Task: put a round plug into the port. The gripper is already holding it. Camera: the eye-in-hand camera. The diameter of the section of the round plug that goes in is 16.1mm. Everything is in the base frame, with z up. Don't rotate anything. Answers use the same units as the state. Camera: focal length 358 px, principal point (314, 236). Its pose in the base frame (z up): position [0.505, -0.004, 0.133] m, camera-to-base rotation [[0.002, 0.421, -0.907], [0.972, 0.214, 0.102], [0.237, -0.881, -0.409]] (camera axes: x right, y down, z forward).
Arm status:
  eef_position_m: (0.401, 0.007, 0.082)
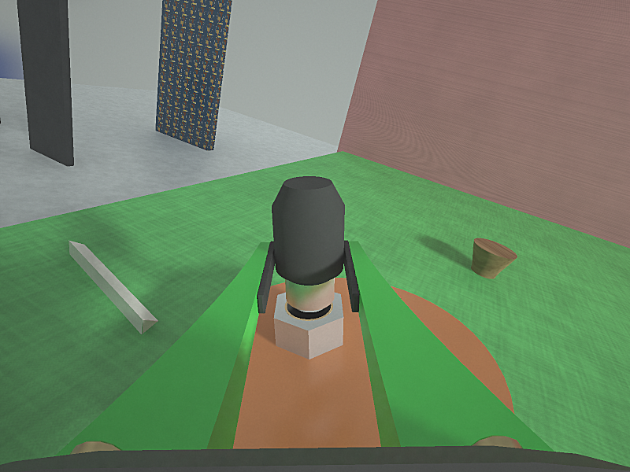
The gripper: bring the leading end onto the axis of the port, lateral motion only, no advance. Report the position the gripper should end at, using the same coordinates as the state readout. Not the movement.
(0.388, 0.006, 0.082)
